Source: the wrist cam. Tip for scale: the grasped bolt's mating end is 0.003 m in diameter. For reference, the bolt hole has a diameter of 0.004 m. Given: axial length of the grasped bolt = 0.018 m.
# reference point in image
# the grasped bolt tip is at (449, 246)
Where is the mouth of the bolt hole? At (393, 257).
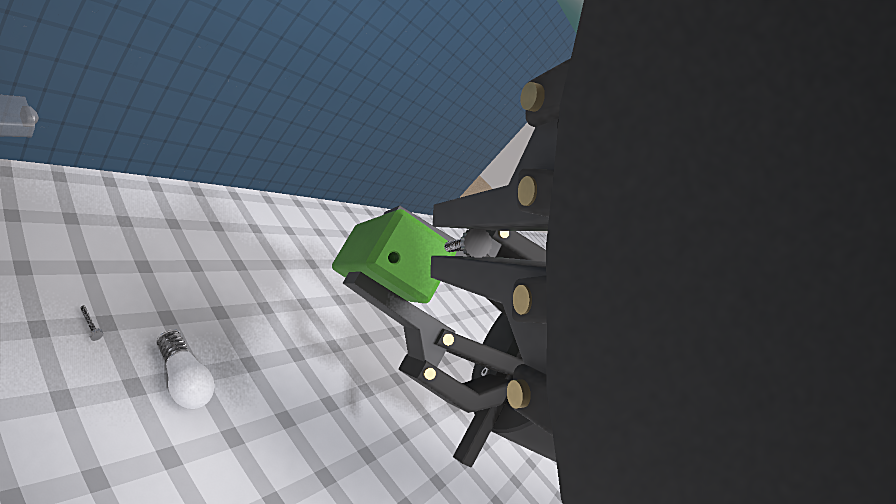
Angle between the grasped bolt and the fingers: 7 degrees
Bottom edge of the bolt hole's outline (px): (394, 263)
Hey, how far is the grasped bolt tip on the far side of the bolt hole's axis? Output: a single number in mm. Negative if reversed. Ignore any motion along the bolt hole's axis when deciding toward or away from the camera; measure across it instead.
0
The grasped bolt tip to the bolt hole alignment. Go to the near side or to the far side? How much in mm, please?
0 mm
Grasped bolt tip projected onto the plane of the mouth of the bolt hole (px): (394, 253)
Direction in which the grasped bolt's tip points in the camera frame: [-0.35, 0.04, 0.93]
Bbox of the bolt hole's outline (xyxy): [388, 251, 399, 263]
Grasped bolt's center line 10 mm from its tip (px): (463, 244)
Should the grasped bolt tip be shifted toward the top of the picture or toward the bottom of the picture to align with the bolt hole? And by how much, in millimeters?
1 mm down
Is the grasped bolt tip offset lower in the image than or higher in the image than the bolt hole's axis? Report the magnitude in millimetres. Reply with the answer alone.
1 mm higher
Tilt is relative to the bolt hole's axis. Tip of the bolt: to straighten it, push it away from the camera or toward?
Toward
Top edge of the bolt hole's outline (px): (393, 252)
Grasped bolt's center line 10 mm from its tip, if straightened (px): (467, 244)
